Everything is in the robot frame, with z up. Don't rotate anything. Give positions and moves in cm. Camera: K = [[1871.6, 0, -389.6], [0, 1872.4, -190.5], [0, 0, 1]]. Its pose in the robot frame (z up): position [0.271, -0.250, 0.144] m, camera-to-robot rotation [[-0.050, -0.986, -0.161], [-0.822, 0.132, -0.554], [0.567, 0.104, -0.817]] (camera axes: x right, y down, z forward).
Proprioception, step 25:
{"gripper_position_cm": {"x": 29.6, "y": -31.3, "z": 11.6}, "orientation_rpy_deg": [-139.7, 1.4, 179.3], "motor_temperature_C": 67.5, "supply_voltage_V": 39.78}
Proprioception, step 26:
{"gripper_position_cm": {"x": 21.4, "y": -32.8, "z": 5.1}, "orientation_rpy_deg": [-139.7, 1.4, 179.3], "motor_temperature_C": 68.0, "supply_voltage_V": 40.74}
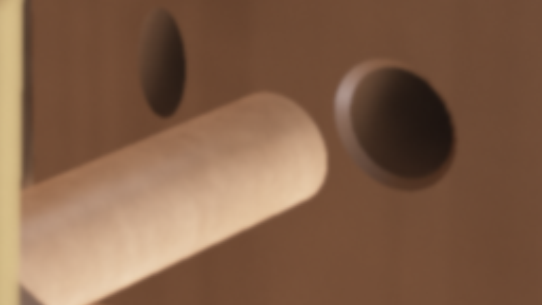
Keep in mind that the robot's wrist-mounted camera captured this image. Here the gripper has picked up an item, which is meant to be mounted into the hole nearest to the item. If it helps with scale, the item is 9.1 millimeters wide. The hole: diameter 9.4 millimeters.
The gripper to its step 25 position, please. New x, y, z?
{"x": 29.6, "y": -31.3, "z": 11.6}

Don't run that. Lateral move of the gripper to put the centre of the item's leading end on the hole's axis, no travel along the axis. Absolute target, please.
{"x": 21.5, "y": -32.8, "z": 5.5}

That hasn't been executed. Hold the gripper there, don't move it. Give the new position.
{"x": 21.4, "y": -32.8, "z": 5.1}
